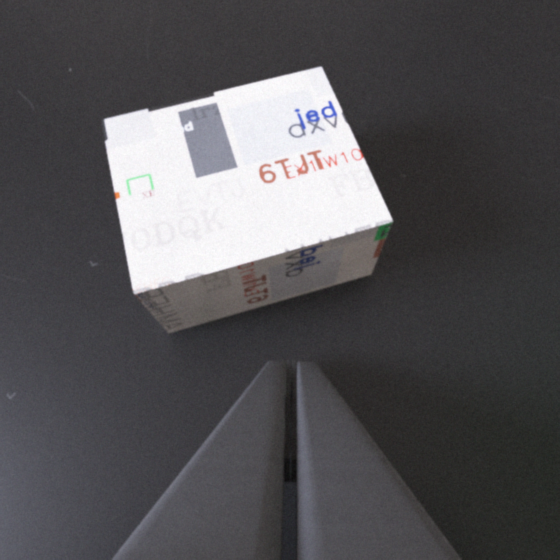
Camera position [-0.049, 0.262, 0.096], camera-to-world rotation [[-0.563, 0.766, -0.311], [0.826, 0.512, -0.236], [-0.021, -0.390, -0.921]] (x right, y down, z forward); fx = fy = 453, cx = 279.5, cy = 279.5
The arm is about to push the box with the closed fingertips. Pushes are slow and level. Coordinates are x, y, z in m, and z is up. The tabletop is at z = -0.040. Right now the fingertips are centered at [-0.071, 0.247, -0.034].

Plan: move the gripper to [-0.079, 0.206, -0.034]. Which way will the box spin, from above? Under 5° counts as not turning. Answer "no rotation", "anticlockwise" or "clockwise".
clockwise
